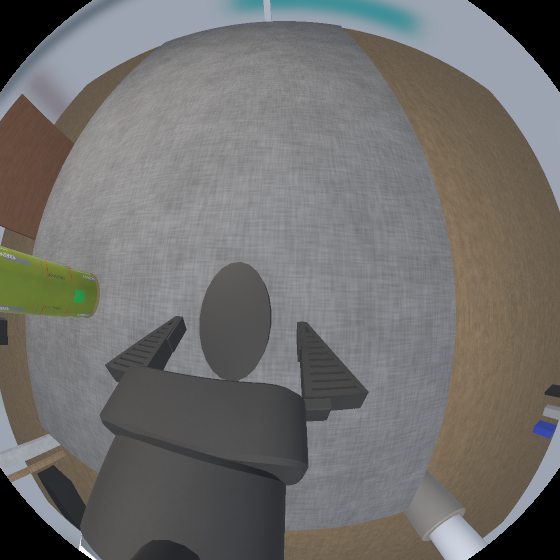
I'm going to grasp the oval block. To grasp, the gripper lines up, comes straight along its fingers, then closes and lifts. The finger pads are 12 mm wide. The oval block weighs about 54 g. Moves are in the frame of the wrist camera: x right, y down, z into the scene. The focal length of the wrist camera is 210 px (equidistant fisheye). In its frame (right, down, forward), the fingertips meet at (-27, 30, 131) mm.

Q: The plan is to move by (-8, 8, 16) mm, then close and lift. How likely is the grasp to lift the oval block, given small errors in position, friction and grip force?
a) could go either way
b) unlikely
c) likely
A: a
